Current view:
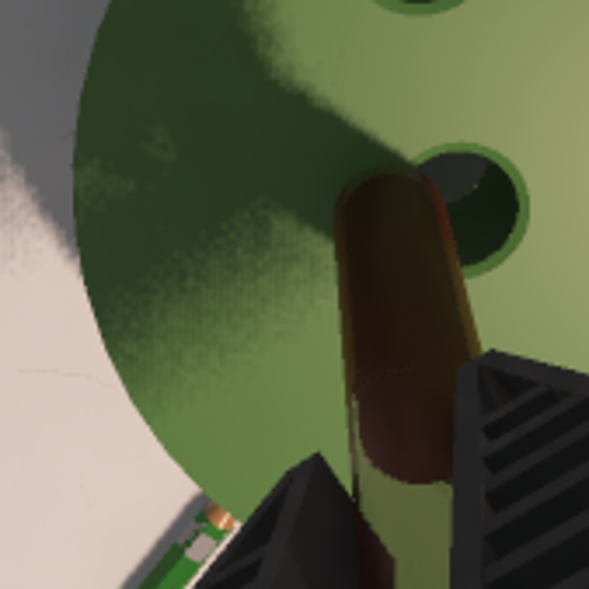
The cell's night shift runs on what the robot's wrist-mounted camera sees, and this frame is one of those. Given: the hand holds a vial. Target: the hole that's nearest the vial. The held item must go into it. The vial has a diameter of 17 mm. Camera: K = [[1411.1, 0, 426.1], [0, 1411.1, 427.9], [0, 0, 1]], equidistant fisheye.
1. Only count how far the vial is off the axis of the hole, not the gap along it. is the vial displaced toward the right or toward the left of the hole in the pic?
toward the left
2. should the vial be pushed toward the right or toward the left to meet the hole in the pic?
toward the right
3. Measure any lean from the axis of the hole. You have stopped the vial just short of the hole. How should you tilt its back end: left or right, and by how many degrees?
Right, 2°
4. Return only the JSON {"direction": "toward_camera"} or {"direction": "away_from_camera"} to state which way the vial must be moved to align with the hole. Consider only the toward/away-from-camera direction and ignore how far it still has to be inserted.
{"direction": "away_from_camera"}
